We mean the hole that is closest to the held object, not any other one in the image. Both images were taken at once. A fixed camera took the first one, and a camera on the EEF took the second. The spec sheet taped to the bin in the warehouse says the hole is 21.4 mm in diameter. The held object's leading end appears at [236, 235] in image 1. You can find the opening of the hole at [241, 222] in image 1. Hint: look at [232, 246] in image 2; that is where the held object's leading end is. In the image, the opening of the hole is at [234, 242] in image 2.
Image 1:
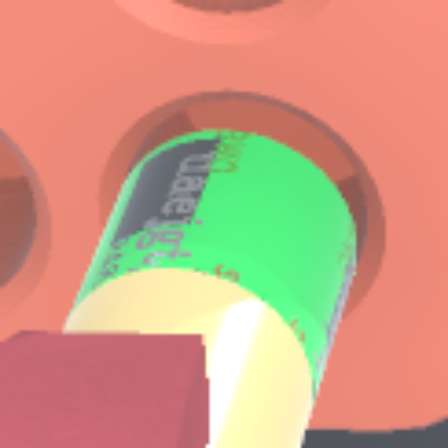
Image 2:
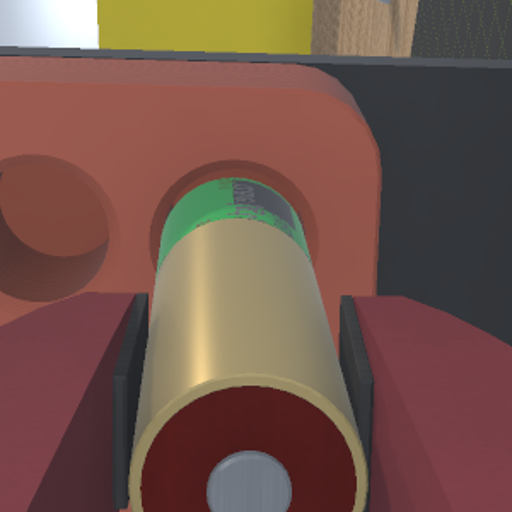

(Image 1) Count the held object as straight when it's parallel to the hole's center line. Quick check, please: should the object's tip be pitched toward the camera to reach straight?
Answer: No
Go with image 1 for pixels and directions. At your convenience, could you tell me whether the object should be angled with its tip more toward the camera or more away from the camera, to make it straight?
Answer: Away
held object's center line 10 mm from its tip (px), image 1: [213, 299]
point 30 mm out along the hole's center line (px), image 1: [171, 413]
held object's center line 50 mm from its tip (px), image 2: [242, 391]
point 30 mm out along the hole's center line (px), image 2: [230, 312]
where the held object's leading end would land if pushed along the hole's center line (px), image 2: [233, 242]
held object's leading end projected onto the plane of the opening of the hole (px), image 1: [242, 220]
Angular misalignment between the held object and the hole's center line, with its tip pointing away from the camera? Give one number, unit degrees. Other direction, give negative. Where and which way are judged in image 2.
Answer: -1
